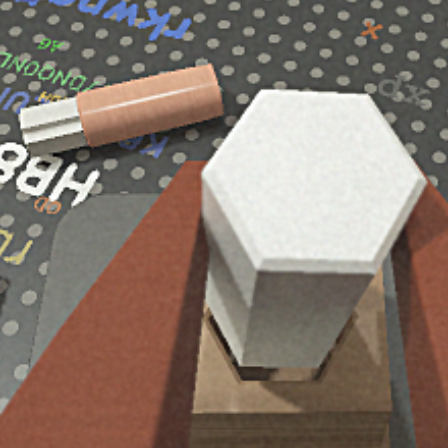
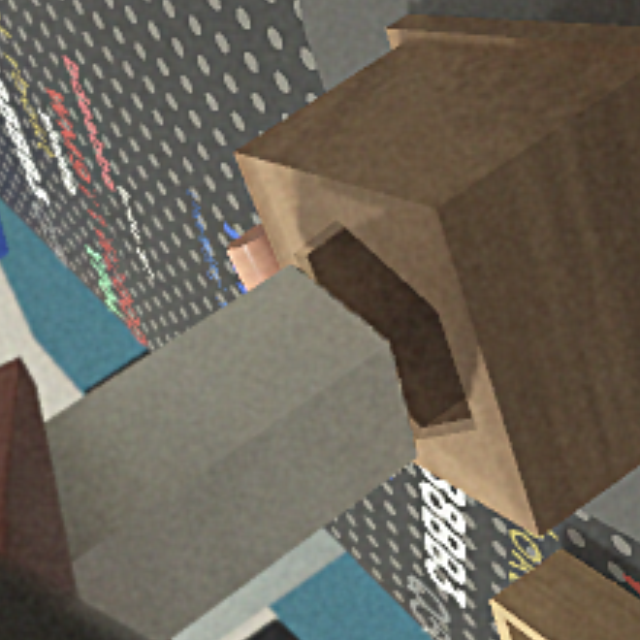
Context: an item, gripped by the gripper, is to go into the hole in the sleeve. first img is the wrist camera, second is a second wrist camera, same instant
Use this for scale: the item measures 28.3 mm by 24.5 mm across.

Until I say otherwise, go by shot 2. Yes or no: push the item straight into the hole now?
No. Swing the item's tail end 10 degrees away from the camera, pivoting on its tip. Then guide it straight in.
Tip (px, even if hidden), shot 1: (279, 302)
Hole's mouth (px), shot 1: (280, 316)
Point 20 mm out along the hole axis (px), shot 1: (278, 271)
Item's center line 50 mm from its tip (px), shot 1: (309, 202)
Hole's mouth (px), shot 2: (379, 336)
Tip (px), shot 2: (331, 369)
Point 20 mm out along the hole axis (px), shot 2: (236, 433)
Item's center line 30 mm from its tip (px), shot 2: (120, 514)
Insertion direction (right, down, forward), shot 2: [0.83, -0.55, 0.12]
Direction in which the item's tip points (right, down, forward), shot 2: [0.80, -0.52, 0.29]
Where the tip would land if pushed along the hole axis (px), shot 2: (380, 336)
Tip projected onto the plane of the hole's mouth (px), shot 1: (280, 317)
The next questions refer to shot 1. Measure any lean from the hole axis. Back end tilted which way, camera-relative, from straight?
Toward the camera.
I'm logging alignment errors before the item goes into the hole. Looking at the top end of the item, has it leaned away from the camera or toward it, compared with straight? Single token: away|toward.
toward
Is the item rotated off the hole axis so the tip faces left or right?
Left
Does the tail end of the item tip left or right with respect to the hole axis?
Right
